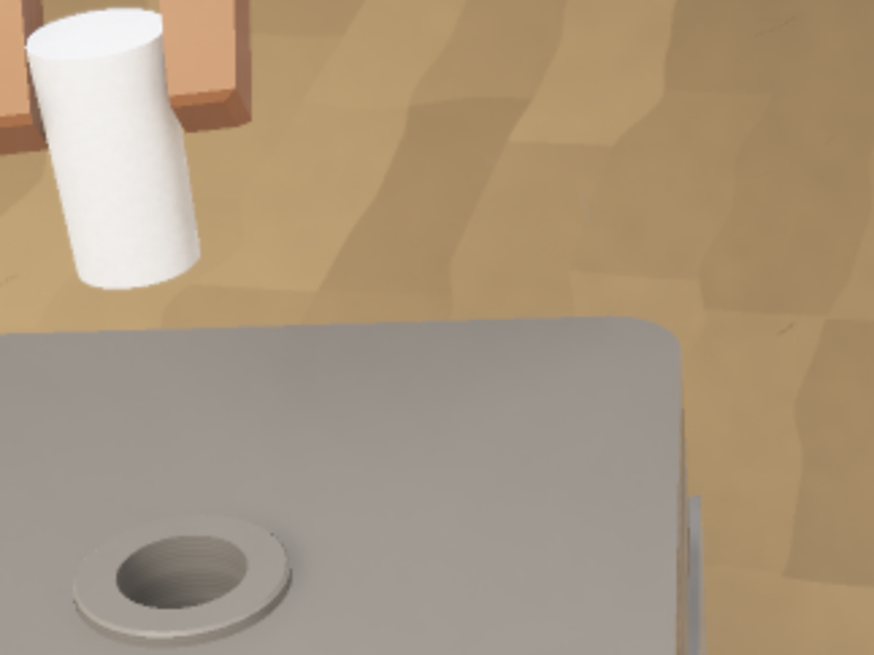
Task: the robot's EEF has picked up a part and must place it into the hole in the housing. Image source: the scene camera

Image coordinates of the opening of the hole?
(181, 571)
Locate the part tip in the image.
(139, 262)
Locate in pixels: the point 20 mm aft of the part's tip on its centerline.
(102, 67)
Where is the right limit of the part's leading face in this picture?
(200, 251)
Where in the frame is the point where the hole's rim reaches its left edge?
(115, 581)
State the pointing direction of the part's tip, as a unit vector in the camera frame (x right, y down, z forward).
[0.10, 0.90, 0.41]
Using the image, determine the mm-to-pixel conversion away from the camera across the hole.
5.4
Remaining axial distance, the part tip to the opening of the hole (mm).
35.9 mm
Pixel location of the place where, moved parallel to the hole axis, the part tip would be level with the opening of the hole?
(181, 574)
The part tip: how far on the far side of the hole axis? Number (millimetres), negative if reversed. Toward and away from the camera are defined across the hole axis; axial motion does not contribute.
-0.5
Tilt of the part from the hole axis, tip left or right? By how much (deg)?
Right, 3°
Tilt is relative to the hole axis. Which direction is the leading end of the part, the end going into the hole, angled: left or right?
right
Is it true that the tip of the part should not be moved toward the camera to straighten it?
Yes
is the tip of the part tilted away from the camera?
no
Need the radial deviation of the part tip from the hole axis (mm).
0.5 mm
